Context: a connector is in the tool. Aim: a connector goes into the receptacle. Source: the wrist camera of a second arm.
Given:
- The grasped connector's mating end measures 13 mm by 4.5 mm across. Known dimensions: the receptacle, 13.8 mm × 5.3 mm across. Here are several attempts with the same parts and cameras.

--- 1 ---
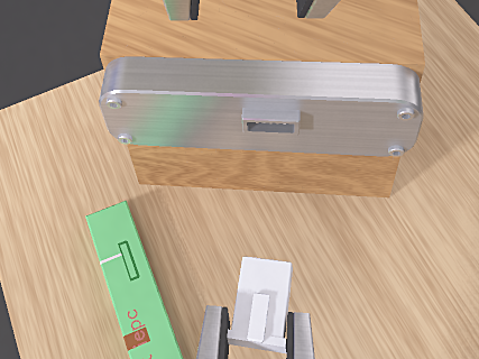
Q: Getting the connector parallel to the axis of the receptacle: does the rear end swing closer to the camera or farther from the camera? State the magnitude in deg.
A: Farther, 1 degree

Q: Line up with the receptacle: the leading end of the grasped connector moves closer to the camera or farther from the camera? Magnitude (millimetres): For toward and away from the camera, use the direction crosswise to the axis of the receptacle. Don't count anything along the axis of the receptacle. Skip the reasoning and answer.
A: Closer, 4 mm

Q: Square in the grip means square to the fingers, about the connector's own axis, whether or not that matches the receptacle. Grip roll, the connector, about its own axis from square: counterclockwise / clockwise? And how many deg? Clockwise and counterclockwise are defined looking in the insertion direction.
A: Counterclockwise, 4 degrees

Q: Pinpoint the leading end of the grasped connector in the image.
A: [267, 262]

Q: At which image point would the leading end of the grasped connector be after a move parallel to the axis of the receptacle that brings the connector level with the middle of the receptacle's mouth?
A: [272, 134]

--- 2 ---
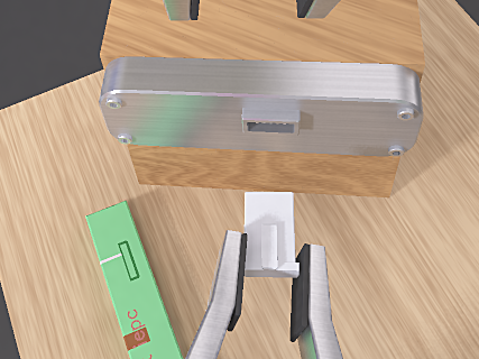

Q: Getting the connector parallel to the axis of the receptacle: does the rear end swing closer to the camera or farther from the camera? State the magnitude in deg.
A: 0 degrees

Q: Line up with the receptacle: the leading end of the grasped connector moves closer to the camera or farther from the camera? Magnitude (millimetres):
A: Farther, 2 mm

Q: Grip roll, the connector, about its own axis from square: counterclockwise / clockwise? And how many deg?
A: Counterclockwise, 12 degrees

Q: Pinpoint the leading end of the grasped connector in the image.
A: [269, 195]

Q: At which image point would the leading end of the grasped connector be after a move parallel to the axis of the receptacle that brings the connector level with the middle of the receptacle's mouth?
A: [271, 123]

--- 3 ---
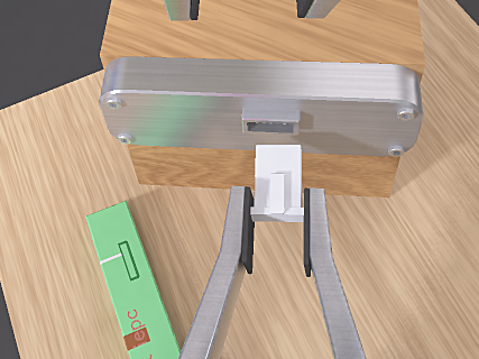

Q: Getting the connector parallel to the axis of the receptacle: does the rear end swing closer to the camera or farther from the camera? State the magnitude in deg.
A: Closer, 2 degrees

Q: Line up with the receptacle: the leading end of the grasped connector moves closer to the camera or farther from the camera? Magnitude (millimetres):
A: Closer, 3 mm

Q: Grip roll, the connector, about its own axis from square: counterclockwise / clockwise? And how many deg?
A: 0 degrees

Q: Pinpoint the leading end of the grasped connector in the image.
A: [278, 148]

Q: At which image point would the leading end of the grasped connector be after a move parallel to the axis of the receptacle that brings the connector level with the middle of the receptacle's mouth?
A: [279, 134]

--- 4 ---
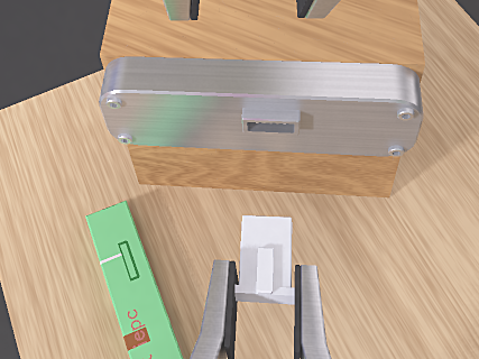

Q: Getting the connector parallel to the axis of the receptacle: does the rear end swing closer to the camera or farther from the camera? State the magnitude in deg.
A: Farther, 5 degrees

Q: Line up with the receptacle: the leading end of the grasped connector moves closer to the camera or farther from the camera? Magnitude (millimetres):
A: Farther, 2 mm

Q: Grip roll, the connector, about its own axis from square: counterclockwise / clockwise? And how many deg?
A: 0 degrees

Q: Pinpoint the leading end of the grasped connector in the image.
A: [267, 220]

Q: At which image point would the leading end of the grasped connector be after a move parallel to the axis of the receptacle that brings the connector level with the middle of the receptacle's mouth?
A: [270, 124]

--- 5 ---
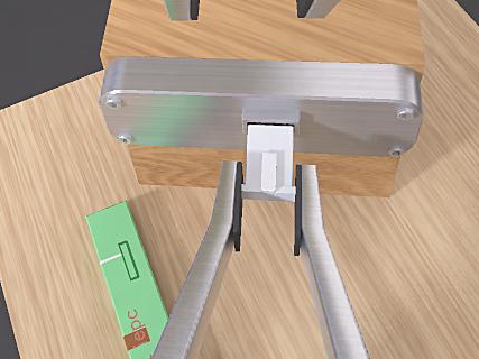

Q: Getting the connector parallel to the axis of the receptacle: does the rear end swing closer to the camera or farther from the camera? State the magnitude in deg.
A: 0 degrees

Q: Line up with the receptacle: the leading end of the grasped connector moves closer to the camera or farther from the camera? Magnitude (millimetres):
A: 0 mm

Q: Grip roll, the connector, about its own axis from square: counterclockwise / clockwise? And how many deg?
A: 0 degrees

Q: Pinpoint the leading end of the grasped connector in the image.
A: [270, 128]

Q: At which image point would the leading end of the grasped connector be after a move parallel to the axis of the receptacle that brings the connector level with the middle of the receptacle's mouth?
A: [270, 127]

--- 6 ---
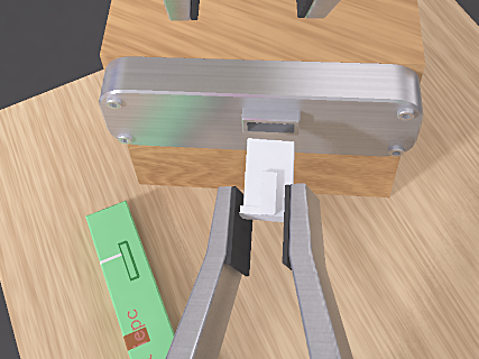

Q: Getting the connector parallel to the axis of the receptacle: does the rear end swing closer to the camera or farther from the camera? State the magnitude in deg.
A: Closer, 8 degrees

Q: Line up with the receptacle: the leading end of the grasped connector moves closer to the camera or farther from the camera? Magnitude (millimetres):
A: Farther, 5 mm

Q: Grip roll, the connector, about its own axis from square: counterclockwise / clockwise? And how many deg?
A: Clockwise, 21 degrees

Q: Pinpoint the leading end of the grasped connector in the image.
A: [270, 142]

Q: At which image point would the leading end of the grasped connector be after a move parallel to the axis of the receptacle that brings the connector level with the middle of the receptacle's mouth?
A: [271, 117]

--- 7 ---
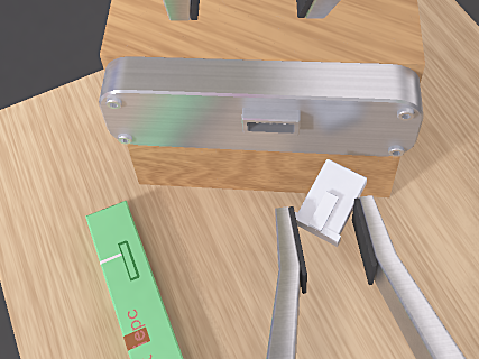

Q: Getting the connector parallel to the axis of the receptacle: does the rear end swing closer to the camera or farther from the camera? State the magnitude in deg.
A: Closer, 6 degrees

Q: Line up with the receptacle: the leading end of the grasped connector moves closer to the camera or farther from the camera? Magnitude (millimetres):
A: Closer, 17 mm

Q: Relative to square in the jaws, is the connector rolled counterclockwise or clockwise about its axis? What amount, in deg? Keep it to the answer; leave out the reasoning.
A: Counterclockwise, 3 degrees

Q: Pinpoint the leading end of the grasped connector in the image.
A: [346, 170]

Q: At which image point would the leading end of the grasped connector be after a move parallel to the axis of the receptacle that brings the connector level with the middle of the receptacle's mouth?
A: [346, 158]

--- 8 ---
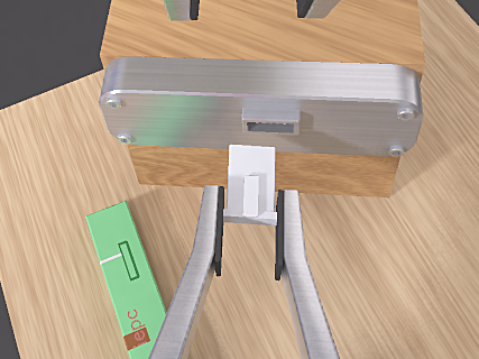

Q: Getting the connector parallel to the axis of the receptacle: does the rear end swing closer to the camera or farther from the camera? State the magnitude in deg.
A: Closer, 4 degrees

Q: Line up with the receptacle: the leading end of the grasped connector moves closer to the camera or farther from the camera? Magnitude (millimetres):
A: Closer, 1 mm

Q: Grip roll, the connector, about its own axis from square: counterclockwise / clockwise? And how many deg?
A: Clockwise, 1 degree

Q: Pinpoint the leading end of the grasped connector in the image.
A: [252, 148]

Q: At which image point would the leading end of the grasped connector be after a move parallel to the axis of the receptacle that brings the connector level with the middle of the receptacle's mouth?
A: [253, 127]
